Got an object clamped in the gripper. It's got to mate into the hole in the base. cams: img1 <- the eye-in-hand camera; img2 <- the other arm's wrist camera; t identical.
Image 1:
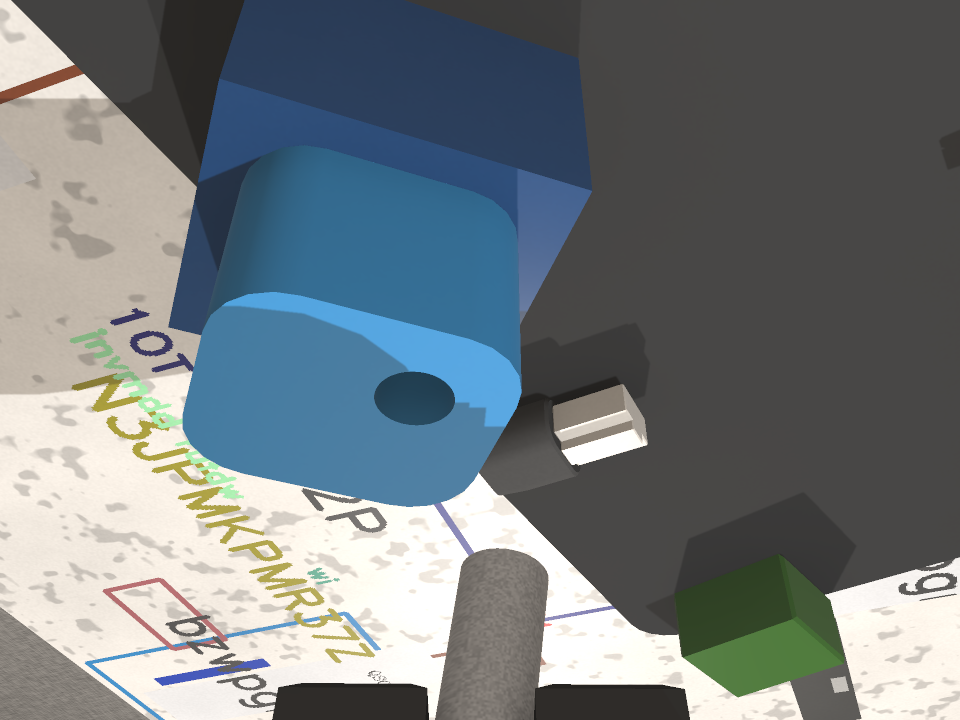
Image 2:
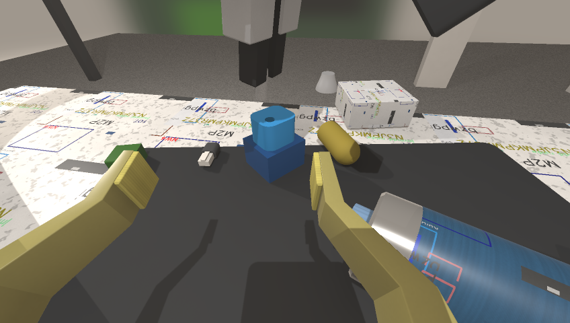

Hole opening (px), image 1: [414, 399]
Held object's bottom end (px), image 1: [504, 575]
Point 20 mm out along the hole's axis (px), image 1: [404, 543]
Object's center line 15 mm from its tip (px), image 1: [486, 711]
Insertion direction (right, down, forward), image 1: [0.01, -0.72, 0.69]
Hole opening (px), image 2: [269, 119]
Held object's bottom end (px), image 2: [261, 98]
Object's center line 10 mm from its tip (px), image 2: [261, 86]
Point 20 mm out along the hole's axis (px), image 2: [268, 98]
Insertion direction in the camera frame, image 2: [0.01, 0.77, 0.64]
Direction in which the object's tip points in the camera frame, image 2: [-0.10, 0.81, 0.58]
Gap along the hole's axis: 2.38 cm
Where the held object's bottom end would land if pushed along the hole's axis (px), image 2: [263, 124]
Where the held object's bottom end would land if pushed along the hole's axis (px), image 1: [503, 399]

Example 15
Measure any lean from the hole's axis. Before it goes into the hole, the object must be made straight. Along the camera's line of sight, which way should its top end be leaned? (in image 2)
Toward the camera

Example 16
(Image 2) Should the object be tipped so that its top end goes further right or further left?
left

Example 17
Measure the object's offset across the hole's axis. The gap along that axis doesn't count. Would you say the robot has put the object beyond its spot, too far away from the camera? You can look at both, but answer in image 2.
No

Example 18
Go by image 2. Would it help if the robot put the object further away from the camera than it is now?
Yes
